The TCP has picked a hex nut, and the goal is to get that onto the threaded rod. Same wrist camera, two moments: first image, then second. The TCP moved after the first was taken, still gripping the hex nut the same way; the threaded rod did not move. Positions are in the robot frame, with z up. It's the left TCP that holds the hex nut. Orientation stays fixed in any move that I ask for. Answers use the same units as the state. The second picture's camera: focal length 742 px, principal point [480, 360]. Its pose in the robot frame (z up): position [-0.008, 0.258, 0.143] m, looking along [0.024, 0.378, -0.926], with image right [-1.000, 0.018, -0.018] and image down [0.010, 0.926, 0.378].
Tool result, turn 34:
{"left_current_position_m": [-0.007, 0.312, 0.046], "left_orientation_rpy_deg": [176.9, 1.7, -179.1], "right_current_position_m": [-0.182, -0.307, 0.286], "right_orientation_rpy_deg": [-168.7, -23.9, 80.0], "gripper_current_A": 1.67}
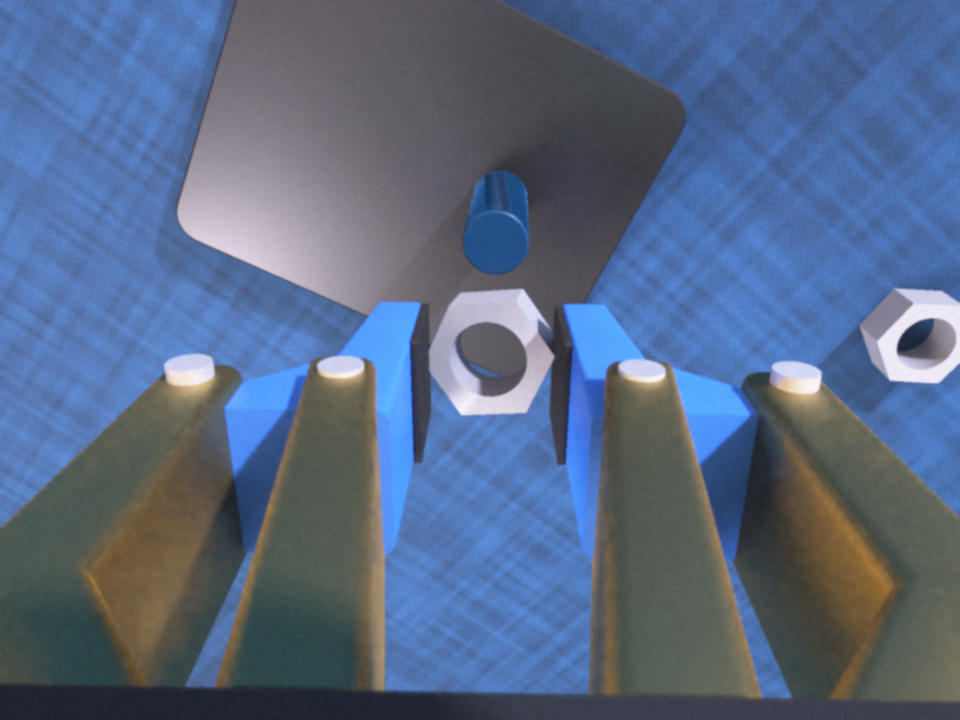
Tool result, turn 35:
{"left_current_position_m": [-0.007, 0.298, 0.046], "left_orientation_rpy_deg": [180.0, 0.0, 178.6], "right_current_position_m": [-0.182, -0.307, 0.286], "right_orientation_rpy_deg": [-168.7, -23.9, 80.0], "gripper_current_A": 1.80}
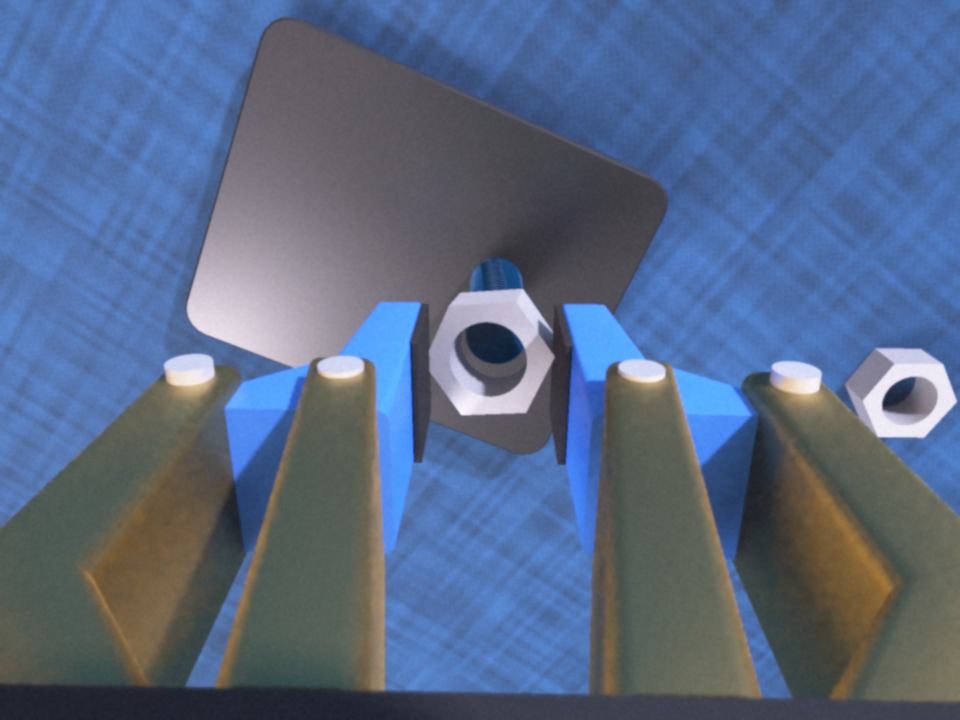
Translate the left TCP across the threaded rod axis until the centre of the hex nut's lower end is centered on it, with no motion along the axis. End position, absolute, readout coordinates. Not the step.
[-0.007, 0.298, 0.046]
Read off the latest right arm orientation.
[-168.7, -23.9, 80.0]
